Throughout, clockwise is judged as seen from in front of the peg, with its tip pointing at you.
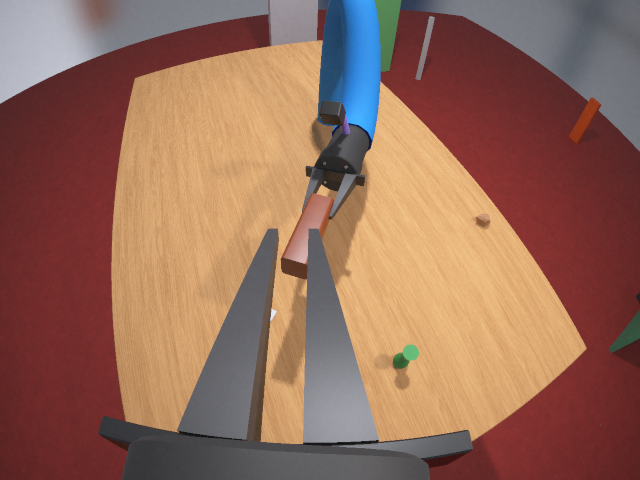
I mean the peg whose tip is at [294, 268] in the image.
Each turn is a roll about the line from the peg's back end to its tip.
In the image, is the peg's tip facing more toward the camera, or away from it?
Toward
